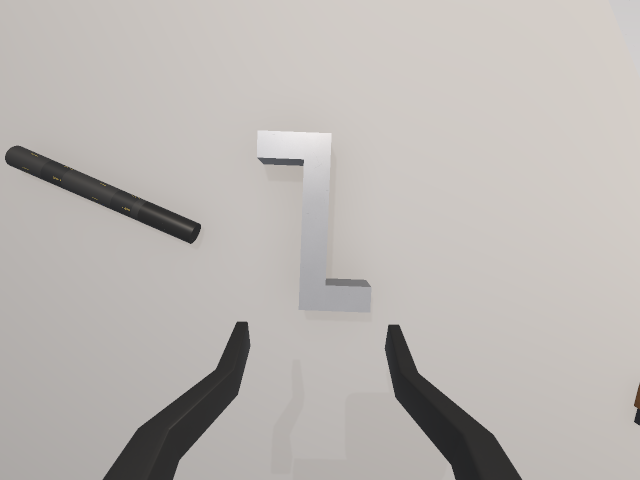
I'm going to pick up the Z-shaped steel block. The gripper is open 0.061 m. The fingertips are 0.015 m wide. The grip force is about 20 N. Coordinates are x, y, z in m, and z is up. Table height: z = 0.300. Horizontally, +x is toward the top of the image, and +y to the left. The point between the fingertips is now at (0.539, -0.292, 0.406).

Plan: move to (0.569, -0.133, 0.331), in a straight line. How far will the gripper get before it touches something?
All the way

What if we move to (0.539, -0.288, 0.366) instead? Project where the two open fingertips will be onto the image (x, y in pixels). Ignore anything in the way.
(257, 310) and (365, 312)
